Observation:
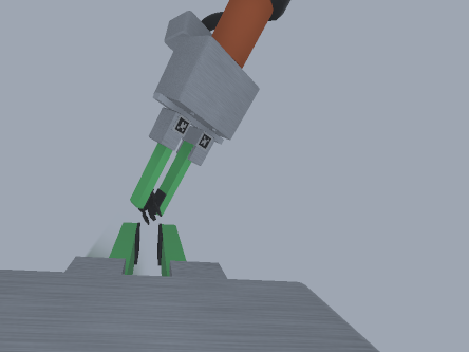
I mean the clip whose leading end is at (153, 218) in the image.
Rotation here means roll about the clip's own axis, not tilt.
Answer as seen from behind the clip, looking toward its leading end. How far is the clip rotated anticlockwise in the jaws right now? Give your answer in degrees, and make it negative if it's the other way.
23
